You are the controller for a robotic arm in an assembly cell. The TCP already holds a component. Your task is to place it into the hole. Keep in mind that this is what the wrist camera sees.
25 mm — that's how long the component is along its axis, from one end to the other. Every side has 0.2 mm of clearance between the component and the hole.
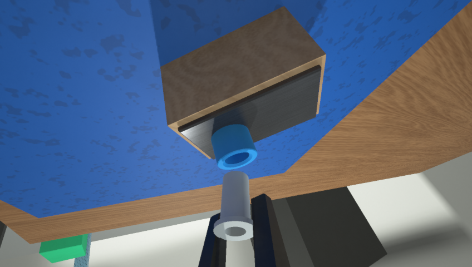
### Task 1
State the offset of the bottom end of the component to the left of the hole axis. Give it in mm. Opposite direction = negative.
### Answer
+3.8
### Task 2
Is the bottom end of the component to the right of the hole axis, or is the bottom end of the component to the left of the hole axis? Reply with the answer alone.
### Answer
left
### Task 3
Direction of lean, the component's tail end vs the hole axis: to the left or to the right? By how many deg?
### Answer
13 deg left
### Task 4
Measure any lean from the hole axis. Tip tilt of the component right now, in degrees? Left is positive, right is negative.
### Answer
-13°
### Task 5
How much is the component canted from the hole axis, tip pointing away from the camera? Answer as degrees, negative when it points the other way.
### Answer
+21
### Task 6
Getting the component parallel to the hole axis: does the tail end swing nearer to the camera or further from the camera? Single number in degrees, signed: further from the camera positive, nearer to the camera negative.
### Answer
+21
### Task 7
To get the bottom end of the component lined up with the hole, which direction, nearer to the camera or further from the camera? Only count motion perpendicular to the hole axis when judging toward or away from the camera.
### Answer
nearer
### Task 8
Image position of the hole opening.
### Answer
(237, 160)
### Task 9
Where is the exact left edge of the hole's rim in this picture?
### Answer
(225, 164)
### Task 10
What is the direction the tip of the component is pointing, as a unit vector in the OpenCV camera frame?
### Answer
[0.00, -0.63, 0.77]
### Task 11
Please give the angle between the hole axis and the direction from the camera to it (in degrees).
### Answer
67
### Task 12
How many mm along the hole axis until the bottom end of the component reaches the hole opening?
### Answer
8.3 mm
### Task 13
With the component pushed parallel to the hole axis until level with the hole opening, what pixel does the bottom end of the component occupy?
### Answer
(231, 164)
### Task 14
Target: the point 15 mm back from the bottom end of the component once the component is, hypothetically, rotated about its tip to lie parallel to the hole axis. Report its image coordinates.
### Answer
(244, 209)
